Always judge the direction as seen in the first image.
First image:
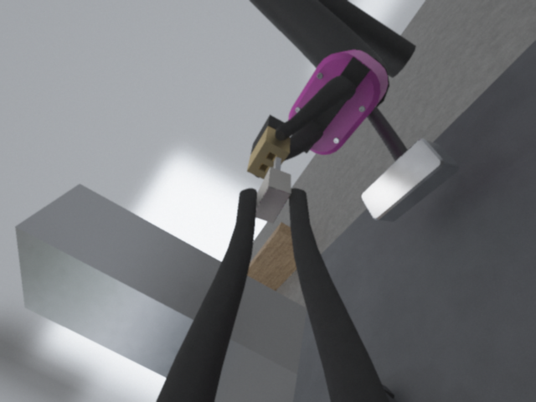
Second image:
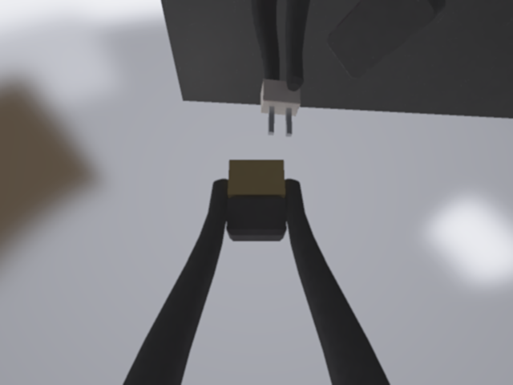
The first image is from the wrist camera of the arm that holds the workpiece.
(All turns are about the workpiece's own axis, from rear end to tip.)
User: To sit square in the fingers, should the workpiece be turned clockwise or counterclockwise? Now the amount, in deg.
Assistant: Counterclockwise, 22.6°
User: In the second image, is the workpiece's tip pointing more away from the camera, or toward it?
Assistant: Toward
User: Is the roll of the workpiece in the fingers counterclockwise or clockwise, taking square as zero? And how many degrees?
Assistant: Clockwise, 22.6°
